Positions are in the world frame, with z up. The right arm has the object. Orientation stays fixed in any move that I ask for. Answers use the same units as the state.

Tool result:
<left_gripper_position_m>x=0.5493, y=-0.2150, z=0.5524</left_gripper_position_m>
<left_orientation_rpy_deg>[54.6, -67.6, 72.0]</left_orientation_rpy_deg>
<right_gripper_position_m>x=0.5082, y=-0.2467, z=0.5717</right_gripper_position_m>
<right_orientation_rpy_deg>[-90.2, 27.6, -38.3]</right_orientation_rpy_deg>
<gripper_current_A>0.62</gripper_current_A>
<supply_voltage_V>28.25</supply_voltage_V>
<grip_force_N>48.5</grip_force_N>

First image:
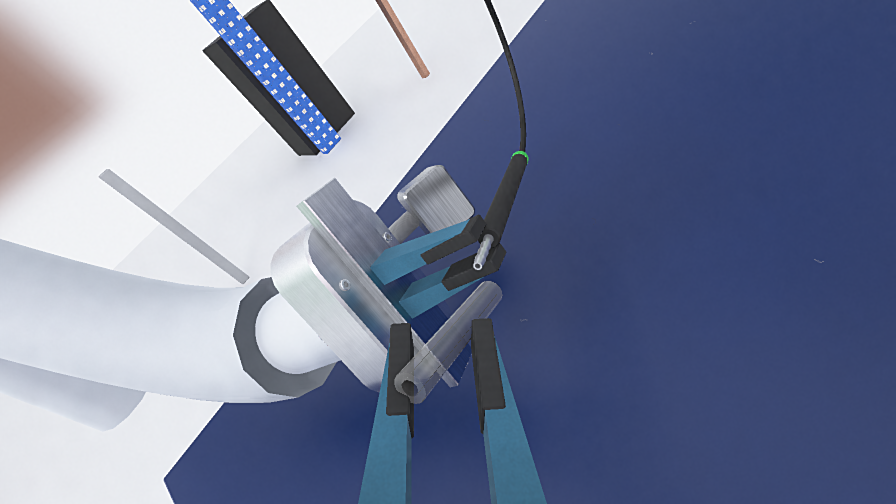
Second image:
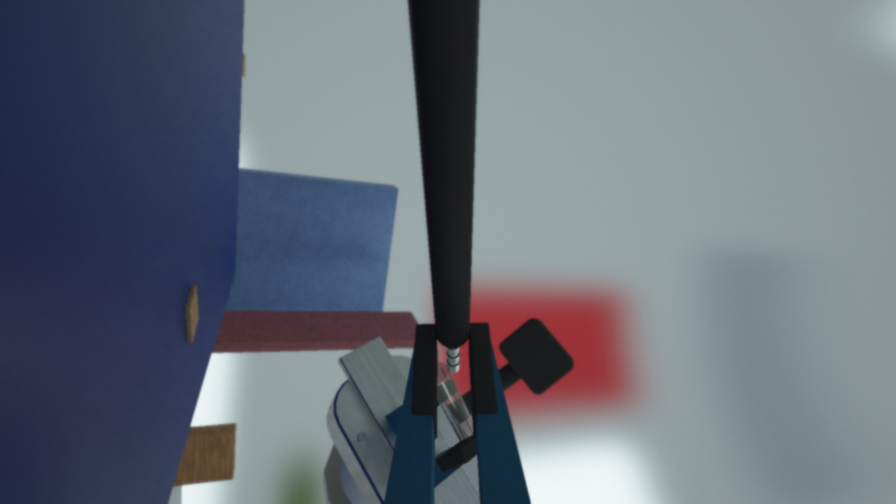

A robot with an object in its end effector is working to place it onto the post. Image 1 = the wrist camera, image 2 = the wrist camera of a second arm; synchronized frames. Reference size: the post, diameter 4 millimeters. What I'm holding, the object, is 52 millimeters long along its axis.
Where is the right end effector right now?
x=0.5082, y=-0.2467, z=0.5717
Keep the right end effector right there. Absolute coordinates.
x=0.5082, y=-0.2467, z=0.5717
